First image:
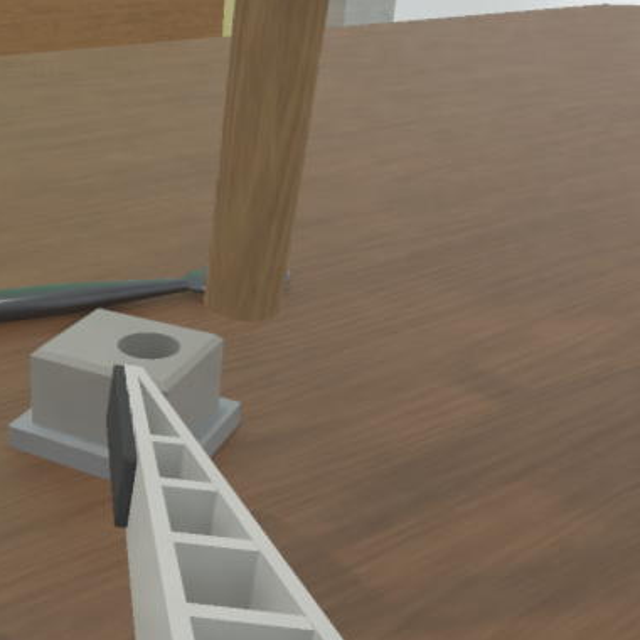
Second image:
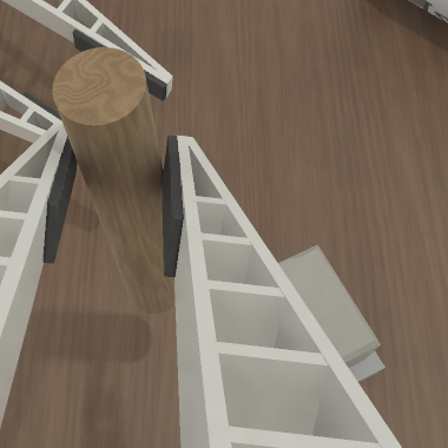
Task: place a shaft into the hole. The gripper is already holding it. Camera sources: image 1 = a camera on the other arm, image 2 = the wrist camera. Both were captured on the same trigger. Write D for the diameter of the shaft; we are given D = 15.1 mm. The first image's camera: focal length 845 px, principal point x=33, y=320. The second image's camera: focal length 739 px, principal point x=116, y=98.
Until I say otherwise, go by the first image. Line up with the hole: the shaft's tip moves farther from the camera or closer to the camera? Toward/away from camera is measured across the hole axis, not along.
farther

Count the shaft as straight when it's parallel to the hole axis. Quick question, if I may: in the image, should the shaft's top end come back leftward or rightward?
It should come back 2° leftward.

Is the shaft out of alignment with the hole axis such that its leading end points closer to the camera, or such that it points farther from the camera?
farther
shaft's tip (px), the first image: x=242, y=302
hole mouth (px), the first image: x=148, y=345
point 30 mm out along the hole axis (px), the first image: x=152, y=227
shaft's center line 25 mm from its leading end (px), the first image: x=258, y=182
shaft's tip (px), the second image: x=155, y=285
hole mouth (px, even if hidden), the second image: x=278, y=328
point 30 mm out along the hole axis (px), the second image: x=296, y=296
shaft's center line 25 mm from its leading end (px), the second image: x=144, y=247
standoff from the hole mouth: 24.0 mm
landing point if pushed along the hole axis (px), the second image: x=155, y=311
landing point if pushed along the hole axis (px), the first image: x=234, y=409

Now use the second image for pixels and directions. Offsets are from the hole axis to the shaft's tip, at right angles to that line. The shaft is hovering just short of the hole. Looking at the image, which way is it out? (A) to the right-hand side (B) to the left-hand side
B

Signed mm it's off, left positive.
34.5 mm
